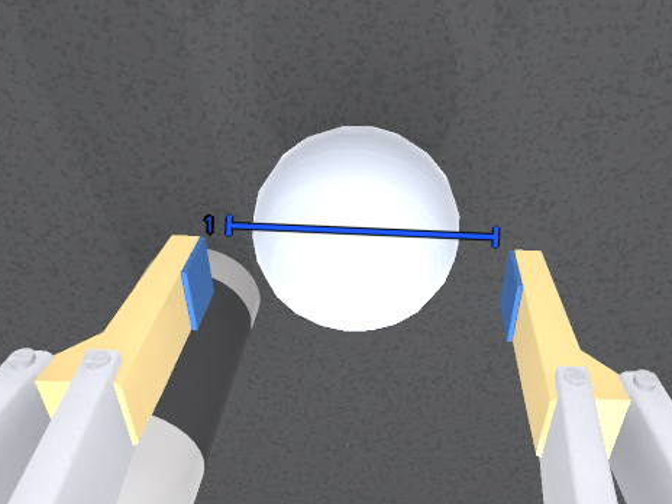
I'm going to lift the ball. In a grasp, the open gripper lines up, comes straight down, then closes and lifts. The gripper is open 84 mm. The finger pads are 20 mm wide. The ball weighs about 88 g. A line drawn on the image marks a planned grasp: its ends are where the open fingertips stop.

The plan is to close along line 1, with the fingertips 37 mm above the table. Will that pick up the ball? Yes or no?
Yes
